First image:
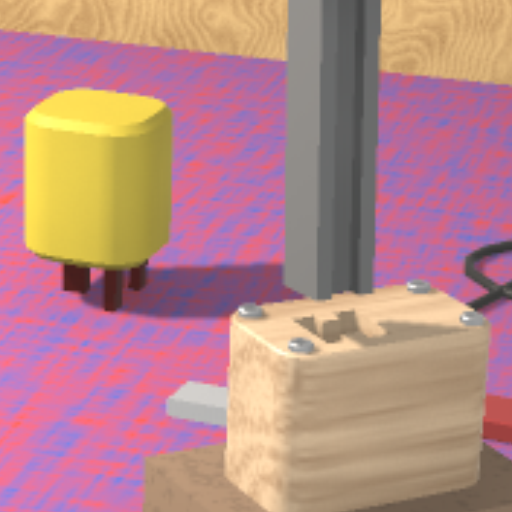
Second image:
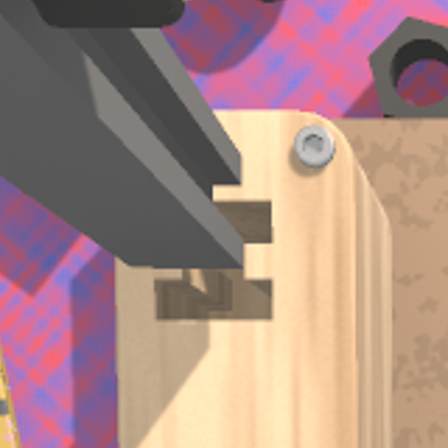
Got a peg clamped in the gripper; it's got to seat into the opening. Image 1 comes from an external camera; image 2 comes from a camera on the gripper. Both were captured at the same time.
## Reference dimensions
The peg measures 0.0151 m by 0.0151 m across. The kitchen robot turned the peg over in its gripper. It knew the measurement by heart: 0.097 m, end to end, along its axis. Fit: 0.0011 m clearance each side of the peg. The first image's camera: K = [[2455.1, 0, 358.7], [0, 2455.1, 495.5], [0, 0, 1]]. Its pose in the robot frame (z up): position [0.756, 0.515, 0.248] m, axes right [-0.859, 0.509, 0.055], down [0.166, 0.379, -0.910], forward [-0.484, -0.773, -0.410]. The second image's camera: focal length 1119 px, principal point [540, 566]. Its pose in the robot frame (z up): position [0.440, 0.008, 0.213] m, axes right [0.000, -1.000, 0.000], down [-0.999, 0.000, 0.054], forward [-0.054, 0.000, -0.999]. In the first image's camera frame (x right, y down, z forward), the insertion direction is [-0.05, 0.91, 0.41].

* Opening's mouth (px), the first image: [341, 326]
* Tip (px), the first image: [328, 289]
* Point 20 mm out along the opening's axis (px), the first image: [345, 244]
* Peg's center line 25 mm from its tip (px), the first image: [330, 183]
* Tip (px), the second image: [186, 212]
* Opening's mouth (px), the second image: [213, 260]
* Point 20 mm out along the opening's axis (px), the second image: [167, 226]
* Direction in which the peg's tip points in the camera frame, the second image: [-0.06, -0.06, 1.00]
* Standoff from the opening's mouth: 10.0 mm
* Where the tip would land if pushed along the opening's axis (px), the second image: [208, 230]
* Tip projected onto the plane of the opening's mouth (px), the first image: [326, 329]
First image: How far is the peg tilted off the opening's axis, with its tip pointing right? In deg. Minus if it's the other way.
2
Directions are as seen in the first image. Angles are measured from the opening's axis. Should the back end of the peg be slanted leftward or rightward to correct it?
It should be slanted rightward.
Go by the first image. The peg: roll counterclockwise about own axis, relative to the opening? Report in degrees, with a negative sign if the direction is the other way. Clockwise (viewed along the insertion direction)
0
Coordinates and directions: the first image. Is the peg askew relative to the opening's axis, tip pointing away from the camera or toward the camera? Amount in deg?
3° toward
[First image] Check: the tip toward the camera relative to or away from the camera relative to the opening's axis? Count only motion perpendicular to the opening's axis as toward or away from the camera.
Toward
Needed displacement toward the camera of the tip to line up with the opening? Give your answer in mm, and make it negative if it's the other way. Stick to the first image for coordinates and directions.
-2.8
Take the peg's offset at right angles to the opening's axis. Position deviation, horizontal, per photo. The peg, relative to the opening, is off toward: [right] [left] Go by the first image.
Left
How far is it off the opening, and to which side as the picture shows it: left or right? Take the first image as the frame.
3.4 mm to the left
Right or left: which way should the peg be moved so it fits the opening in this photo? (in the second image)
right
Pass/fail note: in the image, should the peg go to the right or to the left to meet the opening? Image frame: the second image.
To the right
